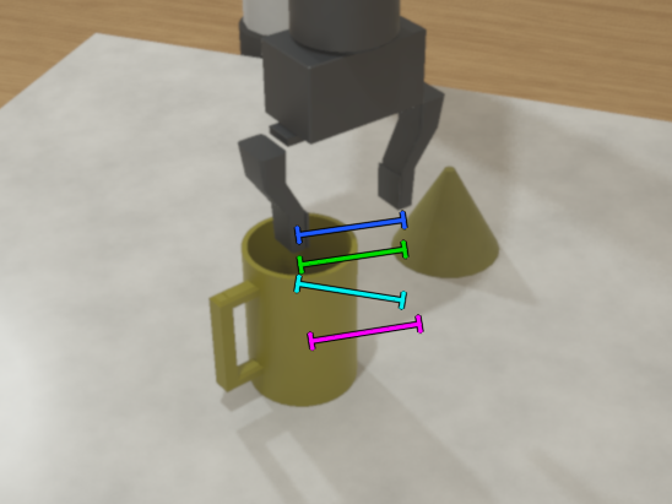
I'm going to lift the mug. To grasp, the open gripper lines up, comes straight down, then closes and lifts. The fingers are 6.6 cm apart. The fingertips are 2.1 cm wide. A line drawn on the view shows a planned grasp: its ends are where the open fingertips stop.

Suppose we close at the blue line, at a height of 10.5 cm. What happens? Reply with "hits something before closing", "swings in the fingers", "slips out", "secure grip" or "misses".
misses
